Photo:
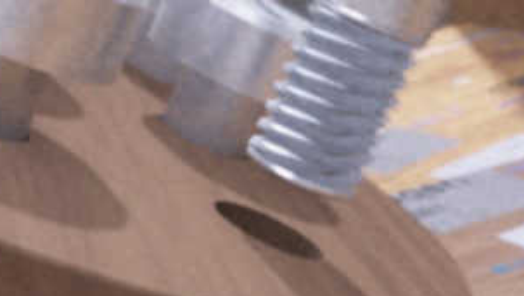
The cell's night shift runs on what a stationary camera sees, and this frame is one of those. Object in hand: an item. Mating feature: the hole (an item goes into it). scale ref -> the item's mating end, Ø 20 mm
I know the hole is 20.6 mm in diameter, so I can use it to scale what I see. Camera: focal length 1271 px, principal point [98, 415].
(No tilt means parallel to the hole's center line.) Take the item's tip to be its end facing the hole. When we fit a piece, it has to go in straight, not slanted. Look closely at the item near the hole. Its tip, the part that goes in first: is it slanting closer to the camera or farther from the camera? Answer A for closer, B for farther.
B
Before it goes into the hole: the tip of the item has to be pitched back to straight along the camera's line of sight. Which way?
Toward the lens
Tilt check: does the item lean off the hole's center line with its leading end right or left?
right
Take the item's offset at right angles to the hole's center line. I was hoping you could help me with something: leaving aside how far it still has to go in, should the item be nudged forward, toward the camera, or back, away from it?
back
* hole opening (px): [268, 229]
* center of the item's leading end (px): [299, 175]
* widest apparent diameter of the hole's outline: 122 px
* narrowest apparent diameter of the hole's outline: 27 px
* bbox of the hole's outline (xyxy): [214, 200, 323, 260]
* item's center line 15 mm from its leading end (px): [338, 89]
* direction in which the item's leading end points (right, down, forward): [-0.35, 0.84, 0.42]
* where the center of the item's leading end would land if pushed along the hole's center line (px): [269, 233]
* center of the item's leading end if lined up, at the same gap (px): [298, 172]
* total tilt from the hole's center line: 3 degrees
